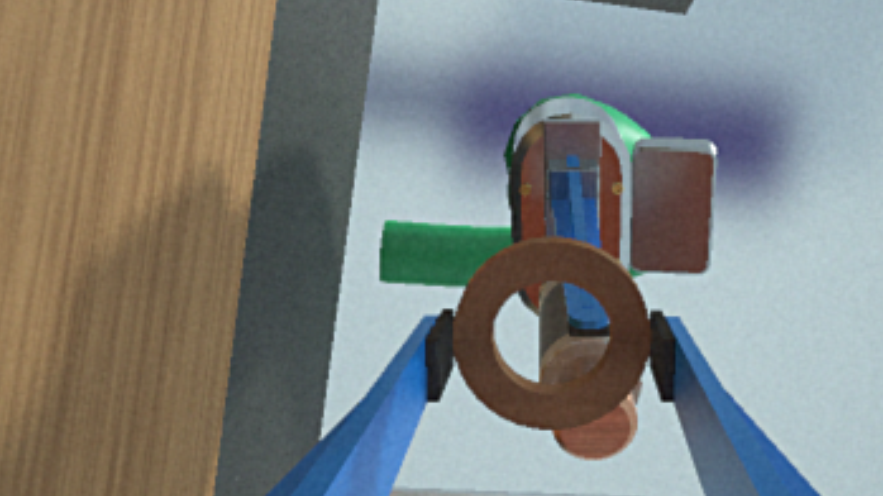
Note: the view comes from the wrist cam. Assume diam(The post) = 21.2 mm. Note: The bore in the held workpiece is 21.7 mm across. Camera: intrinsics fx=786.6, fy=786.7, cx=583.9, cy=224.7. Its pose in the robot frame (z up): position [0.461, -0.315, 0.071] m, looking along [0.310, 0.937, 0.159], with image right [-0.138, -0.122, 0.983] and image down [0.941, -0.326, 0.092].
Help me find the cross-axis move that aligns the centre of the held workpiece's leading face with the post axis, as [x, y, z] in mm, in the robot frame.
[39.8, -1.1, 15.9]

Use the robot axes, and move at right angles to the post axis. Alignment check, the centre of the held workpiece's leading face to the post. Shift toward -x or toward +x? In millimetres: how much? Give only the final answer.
39.8 mm +x

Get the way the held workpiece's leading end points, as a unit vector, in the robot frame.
[0.11, 0.99, 0.10]

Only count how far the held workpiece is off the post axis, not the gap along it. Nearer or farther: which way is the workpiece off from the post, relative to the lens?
Nearer

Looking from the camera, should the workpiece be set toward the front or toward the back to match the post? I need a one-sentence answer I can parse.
It should be set toward the back.

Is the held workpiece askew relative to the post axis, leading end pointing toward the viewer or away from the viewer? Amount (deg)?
6 deg away

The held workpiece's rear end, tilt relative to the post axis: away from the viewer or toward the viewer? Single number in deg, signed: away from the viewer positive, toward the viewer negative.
-6

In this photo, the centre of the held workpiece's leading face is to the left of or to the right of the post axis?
left

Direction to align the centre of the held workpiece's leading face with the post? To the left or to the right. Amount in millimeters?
7.4 mm right

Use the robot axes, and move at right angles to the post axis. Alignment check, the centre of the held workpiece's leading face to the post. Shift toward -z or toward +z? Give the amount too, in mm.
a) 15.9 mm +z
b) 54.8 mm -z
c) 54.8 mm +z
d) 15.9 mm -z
a

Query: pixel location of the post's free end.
(595, 428)

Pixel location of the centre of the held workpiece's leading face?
(552, 330)

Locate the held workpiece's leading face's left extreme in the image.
(456, 338)

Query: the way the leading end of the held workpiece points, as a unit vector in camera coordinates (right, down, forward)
[-0.04, -0.21, 0.98]
